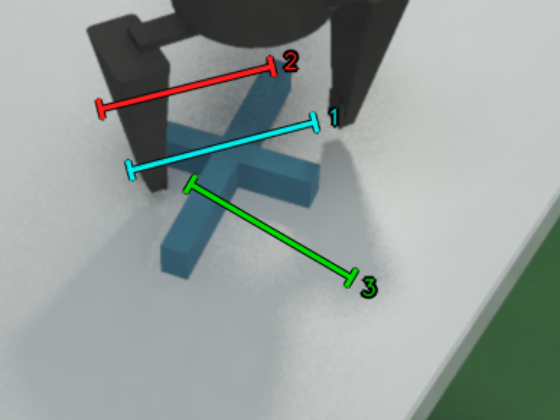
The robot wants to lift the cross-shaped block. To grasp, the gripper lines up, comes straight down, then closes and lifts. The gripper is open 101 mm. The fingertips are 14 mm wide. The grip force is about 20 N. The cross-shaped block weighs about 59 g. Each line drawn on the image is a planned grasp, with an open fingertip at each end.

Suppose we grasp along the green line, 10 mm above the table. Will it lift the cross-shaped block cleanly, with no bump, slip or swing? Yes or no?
Yes
